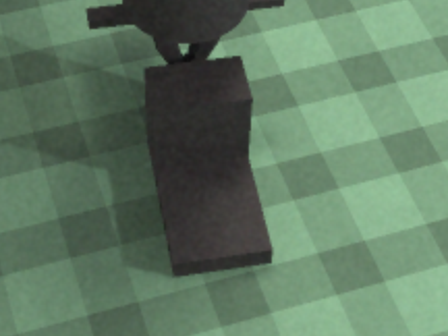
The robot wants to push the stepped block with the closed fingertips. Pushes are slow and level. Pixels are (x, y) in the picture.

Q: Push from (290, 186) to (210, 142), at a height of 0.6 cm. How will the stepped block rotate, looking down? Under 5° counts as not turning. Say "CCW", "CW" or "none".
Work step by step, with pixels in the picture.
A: In the picture, it goes mostly left.
The center of mass is at (201, 148). Projected to the push's height, it's at (201, 166).
The push's line passes above the center of mass.
Pushing left, above the center of mass, turns it counterclockwise.
Answer: CCW
